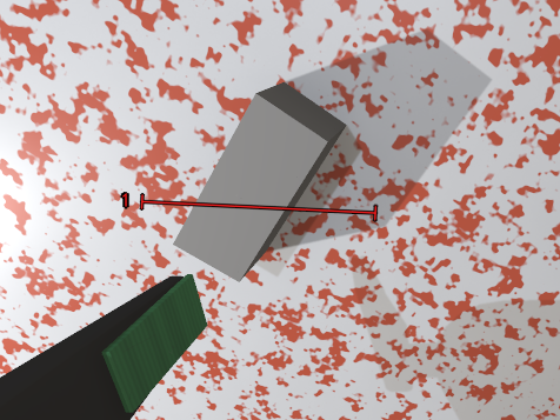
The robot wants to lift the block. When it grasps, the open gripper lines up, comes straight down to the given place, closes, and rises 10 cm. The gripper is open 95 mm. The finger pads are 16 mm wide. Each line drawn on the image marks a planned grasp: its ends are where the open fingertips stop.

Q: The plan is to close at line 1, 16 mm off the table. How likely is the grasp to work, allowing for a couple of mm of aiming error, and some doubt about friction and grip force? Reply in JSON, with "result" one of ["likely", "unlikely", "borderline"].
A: {"result": "likely"}
